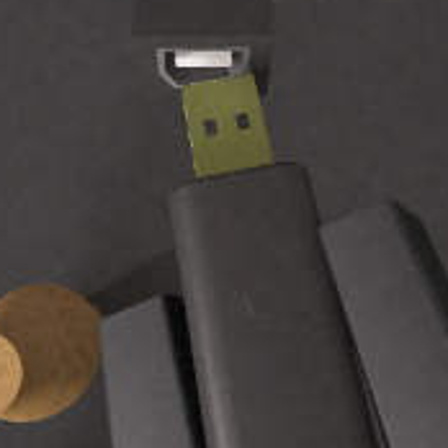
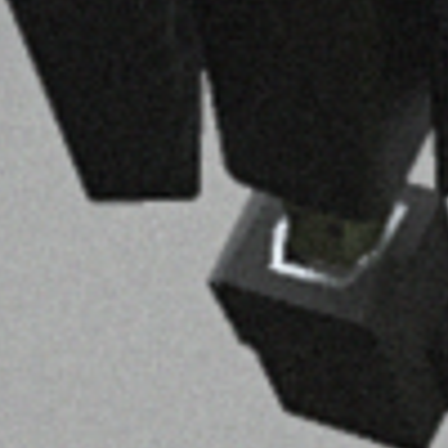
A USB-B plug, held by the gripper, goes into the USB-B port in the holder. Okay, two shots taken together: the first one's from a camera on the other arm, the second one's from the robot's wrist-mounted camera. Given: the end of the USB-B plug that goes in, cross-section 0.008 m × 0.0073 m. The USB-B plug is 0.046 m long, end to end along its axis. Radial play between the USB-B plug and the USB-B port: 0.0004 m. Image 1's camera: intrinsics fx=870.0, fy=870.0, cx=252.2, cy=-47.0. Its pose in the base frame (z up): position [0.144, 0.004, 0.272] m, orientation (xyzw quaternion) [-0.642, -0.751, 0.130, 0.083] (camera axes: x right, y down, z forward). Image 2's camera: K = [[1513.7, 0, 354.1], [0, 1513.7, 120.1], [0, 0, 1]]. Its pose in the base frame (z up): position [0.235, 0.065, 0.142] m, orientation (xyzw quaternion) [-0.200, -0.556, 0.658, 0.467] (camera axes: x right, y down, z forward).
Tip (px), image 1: [217, 93]
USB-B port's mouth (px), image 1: [203, 68]
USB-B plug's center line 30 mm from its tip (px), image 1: [275, 374]
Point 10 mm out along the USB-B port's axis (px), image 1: [203, 150]
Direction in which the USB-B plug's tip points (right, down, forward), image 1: [-0.20, -0.79, 0.58]
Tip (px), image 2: [336, 227]
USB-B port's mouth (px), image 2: [331, 235]
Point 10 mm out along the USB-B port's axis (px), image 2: [304, 165]
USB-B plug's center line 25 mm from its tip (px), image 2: [319, 37]
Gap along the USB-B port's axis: 3 mm
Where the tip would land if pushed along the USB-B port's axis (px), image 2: [344, 246]
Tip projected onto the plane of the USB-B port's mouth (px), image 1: [217, 71]
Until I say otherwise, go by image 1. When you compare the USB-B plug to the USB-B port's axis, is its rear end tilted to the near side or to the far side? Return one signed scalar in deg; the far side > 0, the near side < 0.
-1.7
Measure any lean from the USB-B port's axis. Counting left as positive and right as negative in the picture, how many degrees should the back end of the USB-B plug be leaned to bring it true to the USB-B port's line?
10.0°
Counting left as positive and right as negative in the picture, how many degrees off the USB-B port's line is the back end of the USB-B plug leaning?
-10.0°
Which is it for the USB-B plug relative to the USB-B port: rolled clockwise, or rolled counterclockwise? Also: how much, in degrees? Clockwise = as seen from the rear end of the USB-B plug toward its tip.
Counterclockwise, 1.8°
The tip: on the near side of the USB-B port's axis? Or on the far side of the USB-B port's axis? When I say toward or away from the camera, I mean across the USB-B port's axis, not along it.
Far side
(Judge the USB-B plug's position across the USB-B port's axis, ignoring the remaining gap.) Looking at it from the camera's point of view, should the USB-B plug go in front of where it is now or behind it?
front
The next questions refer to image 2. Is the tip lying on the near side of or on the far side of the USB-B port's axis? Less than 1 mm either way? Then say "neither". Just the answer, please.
Near side
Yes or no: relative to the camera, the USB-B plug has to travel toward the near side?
No
